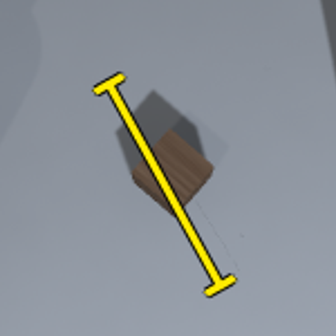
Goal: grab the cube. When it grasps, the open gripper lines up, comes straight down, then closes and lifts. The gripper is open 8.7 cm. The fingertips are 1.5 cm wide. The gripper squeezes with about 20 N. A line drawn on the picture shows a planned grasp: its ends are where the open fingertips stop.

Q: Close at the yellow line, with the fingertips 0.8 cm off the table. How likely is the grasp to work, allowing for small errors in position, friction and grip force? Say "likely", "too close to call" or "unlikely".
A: likely
